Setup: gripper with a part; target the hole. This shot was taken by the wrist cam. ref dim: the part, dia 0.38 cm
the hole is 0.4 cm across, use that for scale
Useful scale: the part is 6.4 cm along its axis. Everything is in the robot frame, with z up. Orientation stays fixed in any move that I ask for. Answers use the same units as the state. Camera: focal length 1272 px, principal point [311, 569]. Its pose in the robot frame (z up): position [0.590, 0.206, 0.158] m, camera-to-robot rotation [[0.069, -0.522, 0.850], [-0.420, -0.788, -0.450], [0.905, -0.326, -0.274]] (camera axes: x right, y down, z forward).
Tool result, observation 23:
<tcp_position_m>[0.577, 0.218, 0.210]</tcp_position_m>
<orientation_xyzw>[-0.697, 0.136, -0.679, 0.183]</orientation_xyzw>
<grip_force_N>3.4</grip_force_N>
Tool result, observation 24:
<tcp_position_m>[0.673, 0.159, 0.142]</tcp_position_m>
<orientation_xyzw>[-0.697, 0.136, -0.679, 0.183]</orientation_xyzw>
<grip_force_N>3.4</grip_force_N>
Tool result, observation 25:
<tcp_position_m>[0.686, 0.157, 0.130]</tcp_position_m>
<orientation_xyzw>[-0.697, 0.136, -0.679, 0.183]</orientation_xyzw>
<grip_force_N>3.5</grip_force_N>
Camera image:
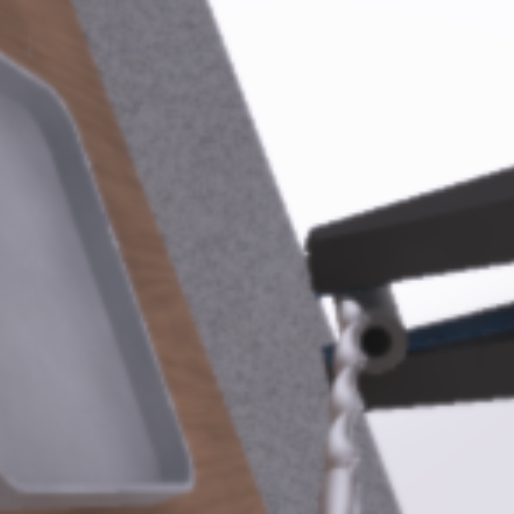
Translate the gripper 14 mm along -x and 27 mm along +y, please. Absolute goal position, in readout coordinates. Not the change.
[0.672, 0.184, 0.130]
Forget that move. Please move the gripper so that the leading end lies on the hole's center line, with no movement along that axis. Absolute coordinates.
[0.686, 0.151, 0.130]
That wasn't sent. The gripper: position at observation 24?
[0.673, 0.159, 0.142]
